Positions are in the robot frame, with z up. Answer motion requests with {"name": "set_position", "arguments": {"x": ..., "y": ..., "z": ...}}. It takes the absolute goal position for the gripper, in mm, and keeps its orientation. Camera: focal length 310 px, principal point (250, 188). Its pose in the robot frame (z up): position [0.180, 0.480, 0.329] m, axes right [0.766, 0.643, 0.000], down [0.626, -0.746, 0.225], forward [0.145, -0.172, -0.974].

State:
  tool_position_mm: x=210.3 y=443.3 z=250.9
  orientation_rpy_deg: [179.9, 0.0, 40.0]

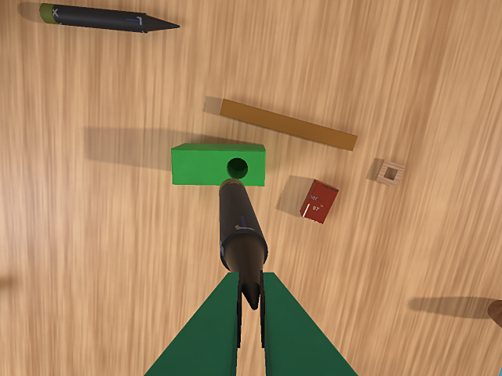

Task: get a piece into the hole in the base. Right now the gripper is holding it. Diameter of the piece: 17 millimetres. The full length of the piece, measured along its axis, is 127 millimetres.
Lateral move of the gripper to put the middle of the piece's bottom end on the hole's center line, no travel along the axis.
{"name": "set_position", "arguments": {"x": 209.2, "y": 444.6, "z": 250.9}}
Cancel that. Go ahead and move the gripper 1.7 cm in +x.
{"name": "set_position", "arguments": {"x": 227.3, "y": 443.3, "z": 250.9}}
